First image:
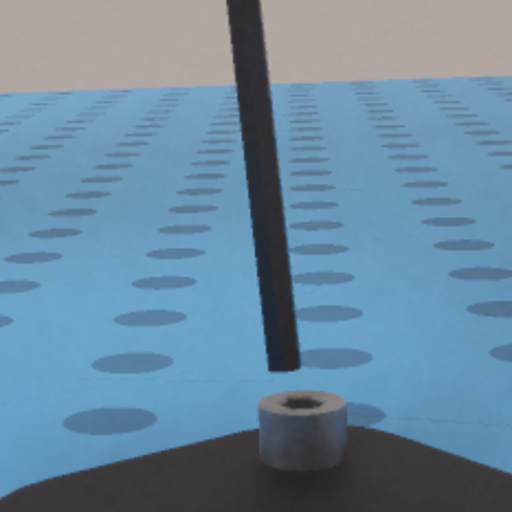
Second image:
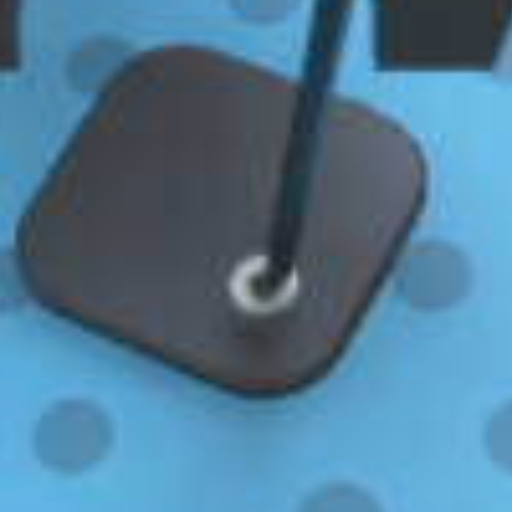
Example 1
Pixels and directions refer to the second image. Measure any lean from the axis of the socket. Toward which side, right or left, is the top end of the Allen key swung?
right
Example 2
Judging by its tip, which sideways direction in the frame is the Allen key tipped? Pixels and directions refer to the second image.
Left
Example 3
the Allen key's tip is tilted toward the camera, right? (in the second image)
no
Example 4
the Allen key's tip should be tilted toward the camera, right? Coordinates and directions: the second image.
yes
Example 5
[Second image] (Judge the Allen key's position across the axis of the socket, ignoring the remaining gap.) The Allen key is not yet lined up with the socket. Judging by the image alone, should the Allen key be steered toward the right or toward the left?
Toward the left
